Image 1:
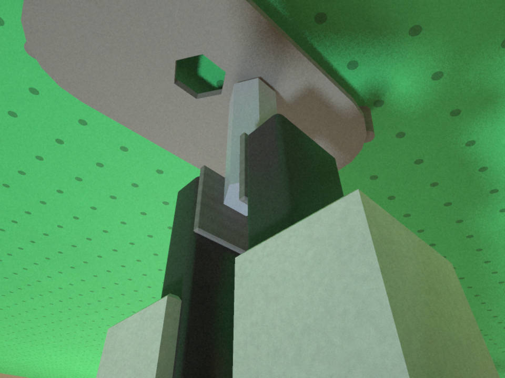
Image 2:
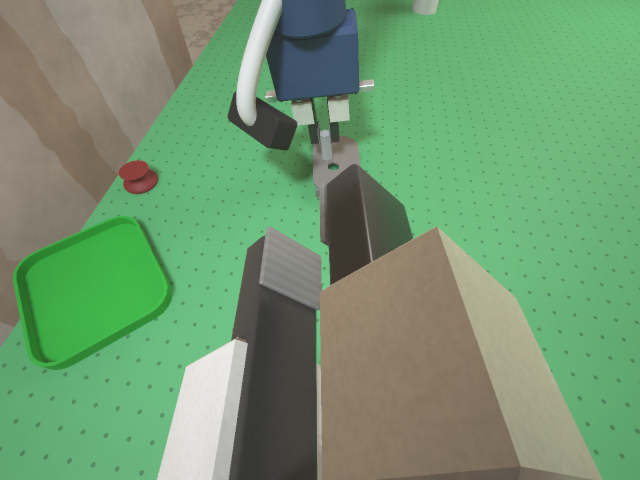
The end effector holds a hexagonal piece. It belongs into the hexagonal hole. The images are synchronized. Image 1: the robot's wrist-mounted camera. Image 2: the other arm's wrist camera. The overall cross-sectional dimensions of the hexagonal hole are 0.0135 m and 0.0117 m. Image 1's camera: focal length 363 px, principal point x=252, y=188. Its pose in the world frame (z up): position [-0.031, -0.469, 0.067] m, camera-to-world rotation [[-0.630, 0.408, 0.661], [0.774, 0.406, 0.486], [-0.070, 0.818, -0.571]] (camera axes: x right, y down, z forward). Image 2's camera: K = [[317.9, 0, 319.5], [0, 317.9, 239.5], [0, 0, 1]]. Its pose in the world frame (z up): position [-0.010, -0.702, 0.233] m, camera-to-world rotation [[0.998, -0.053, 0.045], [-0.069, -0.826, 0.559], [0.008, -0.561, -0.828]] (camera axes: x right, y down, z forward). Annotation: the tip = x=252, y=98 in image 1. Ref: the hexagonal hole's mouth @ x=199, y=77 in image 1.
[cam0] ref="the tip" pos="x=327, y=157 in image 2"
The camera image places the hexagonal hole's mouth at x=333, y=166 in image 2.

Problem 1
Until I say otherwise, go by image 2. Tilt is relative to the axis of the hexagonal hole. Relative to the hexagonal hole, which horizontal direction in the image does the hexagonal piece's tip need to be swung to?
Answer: Left
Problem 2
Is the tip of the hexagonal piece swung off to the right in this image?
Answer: Yes.
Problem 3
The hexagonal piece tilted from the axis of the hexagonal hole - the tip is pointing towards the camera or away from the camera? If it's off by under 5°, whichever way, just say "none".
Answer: none
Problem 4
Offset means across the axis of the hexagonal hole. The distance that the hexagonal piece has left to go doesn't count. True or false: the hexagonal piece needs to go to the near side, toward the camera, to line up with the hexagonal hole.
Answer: True
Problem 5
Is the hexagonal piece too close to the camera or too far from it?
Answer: Too far
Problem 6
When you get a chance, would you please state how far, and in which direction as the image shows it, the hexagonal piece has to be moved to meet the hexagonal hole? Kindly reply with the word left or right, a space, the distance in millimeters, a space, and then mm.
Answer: right 7 mm
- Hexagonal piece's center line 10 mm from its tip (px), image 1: x=252, y=125
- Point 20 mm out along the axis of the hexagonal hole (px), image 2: x=334, y=151
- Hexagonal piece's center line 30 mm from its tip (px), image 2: x=324, y=134
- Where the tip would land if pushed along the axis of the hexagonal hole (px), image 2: x=327, y=158
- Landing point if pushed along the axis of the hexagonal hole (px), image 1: x=252, y=92
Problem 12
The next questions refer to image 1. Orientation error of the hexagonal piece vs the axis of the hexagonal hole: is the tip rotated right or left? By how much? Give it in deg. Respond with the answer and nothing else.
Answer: Left, 3°
